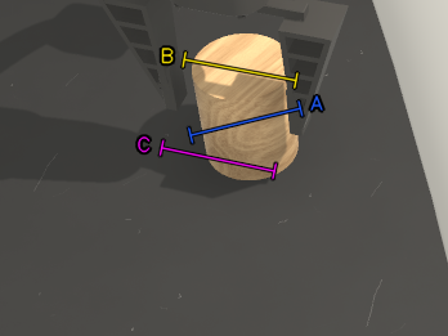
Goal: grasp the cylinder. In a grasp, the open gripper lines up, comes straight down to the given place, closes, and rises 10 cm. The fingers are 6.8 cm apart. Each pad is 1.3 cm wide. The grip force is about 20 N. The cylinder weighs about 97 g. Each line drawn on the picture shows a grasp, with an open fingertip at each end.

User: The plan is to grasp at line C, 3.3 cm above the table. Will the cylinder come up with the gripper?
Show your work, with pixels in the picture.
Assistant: Open fingertips: [161, 147] and [274, 171]
Way in: clear.
Between the pads: nothing. They close 0.9 cm to the side of it.
Answer: No.
